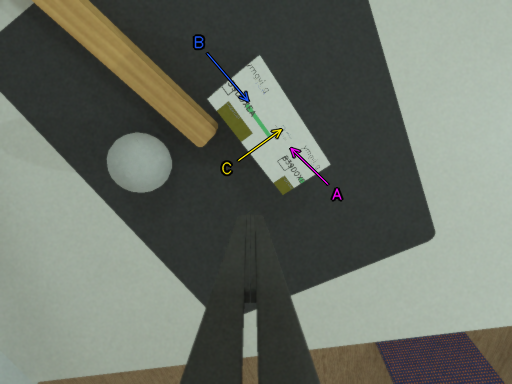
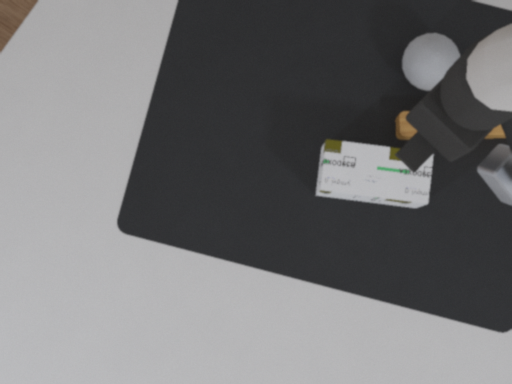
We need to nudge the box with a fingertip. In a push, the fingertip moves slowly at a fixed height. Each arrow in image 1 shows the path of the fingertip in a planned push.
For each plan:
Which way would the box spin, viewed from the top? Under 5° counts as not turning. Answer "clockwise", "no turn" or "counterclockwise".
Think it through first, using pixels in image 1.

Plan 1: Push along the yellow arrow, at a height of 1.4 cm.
Center of mass: [270, 125]
Path: [238, 160] to [281, 129]
Looking along the push, its line passes 1.5 cm right of the center of mass.
Pushing on the right turns it counterclockwise.
Answer: counterclockwise
